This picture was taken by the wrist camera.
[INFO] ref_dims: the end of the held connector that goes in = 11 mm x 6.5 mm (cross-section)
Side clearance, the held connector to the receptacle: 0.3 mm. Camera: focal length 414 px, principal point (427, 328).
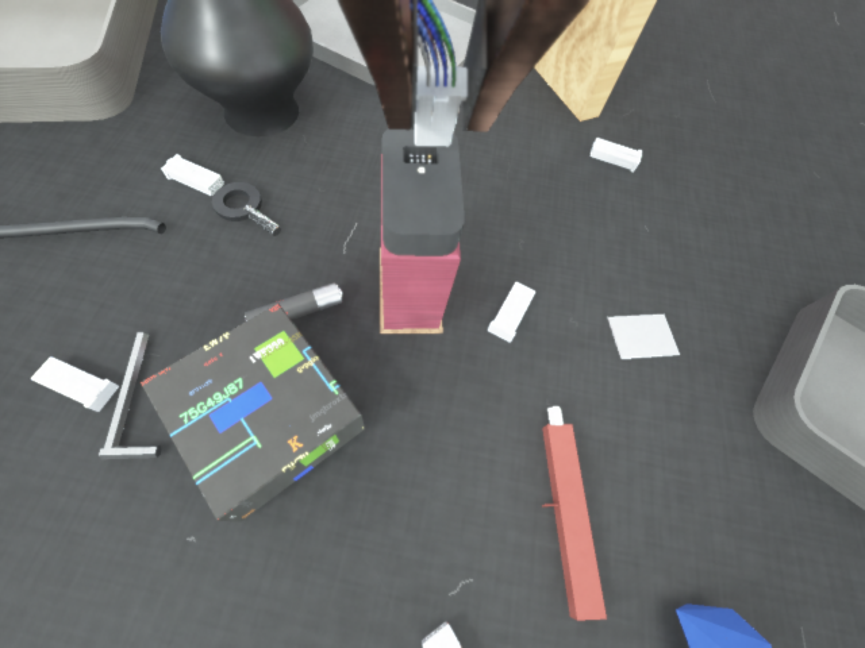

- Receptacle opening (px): (420, 155)
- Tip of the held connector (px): (432, 135)
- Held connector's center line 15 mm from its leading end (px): (436, 111)
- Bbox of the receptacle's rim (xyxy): [403, 145, 438, 164]
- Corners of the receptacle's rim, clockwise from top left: (403, 145), (437, 147), (438, 164), (403, 163)
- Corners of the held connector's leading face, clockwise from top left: (415, 125), (450, 125), (450, 146), (415, 145)
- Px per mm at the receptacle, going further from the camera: 2.4
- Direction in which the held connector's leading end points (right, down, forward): [-0.06, -0.02, 1.00]
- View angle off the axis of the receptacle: 43°
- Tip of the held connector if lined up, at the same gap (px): (422, 135)
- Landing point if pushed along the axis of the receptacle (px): (430, 155)
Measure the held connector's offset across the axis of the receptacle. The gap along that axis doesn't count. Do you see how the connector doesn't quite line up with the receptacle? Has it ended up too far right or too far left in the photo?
It's ended up too far right.
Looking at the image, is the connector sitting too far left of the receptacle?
No
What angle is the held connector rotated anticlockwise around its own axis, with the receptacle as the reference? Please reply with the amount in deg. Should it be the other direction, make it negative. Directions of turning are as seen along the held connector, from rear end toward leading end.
0
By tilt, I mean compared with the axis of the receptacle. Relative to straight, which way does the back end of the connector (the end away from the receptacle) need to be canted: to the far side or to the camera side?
Far side
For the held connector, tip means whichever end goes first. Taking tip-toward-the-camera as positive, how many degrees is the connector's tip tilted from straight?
-21 degrees
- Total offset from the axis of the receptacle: 3.1 mm
